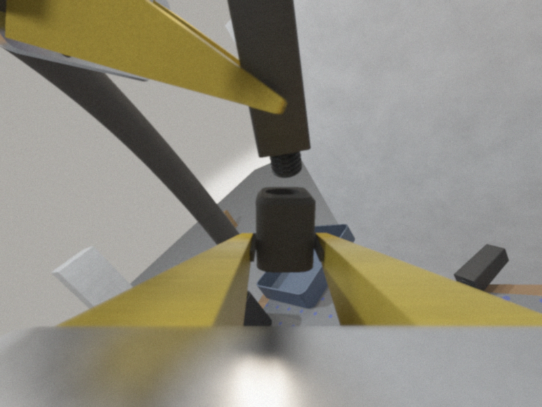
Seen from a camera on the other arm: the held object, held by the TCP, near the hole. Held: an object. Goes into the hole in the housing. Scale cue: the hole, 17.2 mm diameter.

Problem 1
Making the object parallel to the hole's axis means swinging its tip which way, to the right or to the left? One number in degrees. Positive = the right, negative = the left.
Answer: -8
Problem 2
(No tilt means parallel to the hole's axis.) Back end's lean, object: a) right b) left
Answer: b
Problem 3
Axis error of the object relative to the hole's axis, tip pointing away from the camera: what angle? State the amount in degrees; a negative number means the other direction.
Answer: 29
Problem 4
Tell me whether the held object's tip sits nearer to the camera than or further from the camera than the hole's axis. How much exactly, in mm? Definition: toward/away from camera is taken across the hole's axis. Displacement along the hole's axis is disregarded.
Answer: Can't tell exactly from this view: probably between 4.0 mm further and 15.0 mm further. I'd look again from closer, or from another side.
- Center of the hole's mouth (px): [282, 191]
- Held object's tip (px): [287, 169]
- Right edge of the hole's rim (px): [299, 191]
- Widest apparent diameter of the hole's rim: 35 px
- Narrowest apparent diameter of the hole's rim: 6 px
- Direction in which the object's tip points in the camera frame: [0.17, 0.73, 0.66]
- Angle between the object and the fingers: 66 deg
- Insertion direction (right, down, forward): [0.00, 0.97, 0.23]
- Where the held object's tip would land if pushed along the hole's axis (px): [286, 189]
